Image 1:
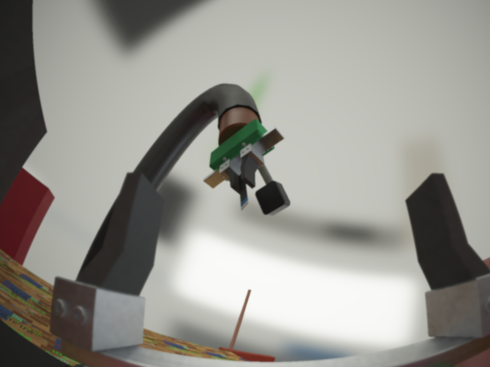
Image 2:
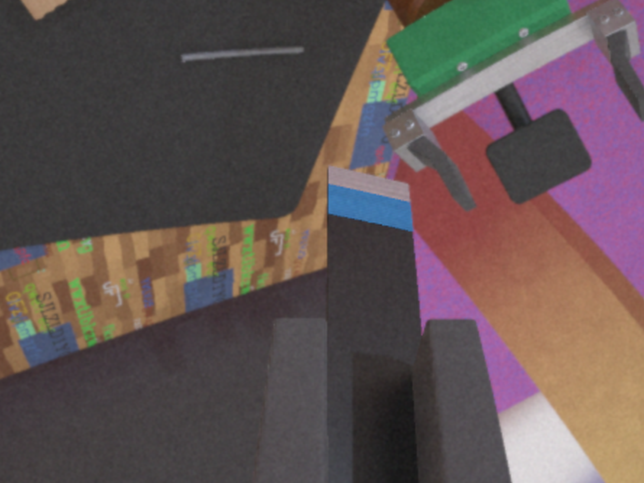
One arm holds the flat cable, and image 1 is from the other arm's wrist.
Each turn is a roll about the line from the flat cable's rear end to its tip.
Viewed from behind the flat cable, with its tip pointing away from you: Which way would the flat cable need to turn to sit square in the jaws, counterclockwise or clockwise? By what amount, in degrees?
counterclockwise, 16°

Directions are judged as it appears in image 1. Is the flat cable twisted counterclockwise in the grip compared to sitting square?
yes

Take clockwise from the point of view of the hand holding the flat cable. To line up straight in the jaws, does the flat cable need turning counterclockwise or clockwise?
counterclockwise

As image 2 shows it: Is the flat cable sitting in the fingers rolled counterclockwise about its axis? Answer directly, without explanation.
no
